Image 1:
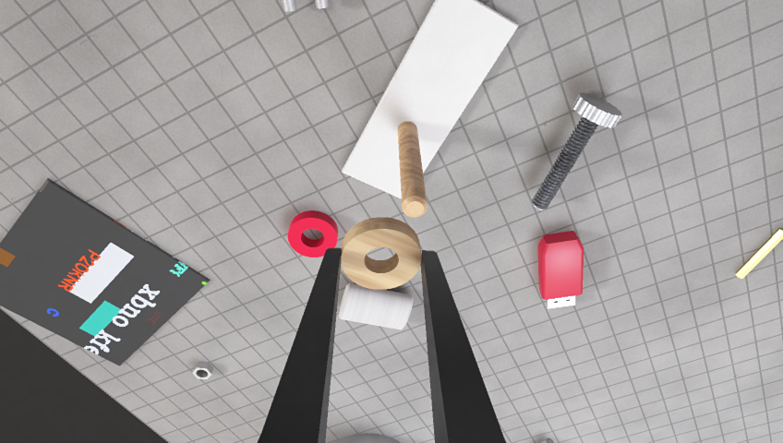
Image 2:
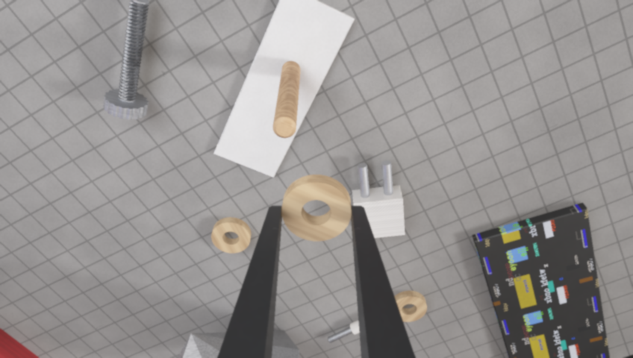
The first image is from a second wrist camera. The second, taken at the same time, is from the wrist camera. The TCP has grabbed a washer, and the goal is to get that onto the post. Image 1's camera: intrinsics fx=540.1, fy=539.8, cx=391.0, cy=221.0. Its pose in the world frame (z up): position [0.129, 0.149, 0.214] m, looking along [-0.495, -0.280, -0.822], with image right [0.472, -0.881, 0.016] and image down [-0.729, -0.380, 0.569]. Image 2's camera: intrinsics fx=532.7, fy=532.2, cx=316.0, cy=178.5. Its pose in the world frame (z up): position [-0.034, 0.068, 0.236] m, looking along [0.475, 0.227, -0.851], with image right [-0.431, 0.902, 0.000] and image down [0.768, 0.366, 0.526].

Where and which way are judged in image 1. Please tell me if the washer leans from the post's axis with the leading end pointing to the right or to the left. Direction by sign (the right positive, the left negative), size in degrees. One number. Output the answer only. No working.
-2

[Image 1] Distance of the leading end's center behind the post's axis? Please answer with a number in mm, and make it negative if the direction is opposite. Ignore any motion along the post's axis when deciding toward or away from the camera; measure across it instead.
-10.2
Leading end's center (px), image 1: (380, 247)
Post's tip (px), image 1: (414, 208)
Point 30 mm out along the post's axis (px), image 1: (420, 266)
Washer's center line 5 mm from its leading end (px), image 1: (381, 260)
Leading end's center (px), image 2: (316, 203)
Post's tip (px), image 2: (284, 129)
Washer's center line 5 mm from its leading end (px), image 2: (316, 212)
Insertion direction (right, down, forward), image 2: [0.00, -0.53, 0.85]
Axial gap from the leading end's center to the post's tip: 33.7 mm
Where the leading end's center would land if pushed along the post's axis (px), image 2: (316, 151)
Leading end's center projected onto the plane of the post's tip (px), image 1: (380, 183)
